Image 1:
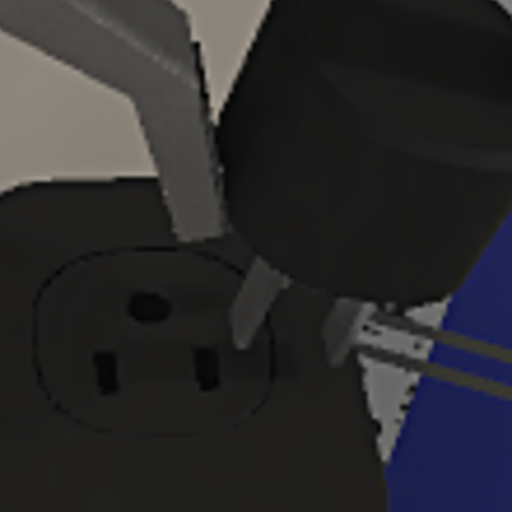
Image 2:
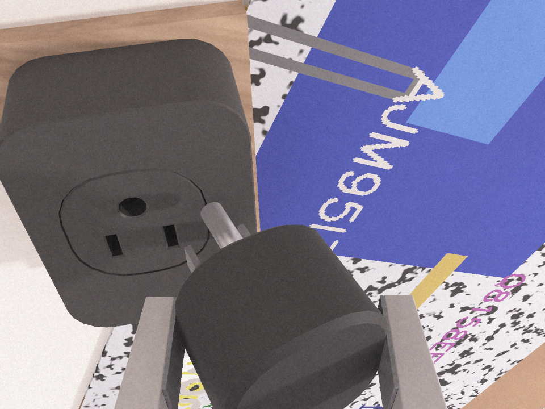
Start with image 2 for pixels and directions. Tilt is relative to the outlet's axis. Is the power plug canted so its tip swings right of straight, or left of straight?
Left
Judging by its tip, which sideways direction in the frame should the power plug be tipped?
Right
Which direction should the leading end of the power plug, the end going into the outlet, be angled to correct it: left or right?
right
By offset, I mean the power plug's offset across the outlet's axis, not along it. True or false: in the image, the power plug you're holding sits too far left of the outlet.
False
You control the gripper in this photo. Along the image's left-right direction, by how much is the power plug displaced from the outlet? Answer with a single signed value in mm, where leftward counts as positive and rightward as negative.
-15.8 mm
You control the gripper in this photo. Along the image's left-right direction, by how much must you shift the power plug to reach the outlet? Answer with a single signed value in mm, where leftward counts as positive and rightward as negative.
+15.8 mm
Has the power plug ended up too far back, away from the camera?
No
